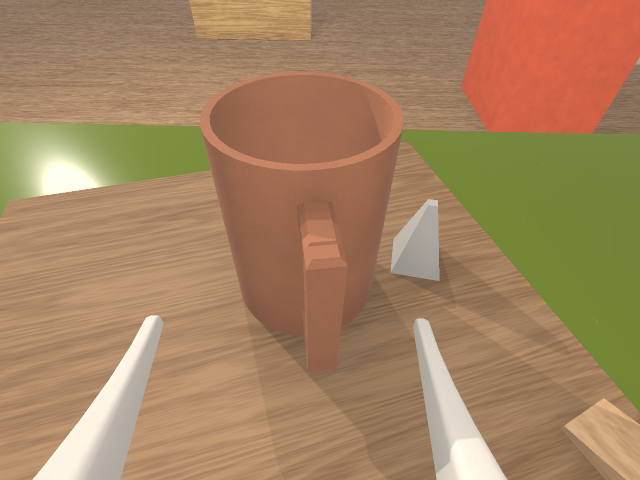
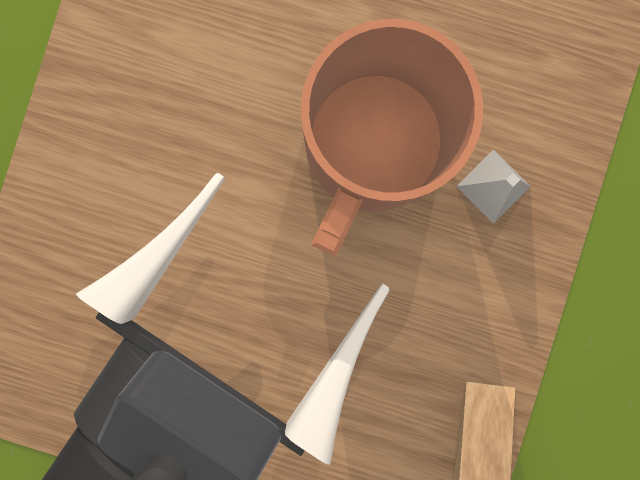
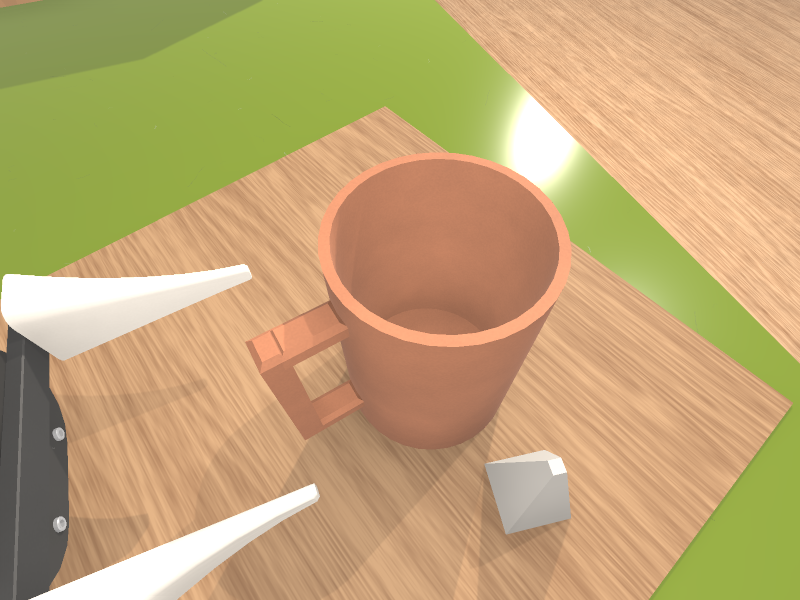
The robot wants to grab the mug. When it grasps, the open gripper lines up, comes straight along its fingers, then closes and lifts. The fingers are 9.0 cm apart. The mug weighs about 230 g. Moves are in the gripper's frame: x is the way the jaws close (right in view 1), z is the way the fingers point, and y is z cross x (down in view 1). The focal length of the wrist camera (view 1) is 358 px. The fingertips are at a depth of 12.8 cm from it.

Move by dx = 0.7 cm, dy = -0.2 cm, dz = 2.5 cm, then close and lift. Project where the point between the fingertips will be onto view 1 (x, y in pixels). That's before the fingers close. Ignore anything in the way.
[309, 263]

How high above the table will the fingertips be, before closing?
5.7 cm

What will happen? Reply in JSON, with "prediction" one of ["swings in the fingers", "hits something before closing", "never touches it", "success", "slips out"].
{"prediction": "success"}

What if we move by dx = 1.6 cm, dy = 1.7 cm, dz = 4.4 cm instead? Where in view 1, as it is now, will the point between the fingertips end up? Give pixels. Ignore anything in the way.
[328, 259]

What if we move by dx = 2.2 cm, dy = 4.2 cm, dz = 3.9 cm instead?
[340, 296]
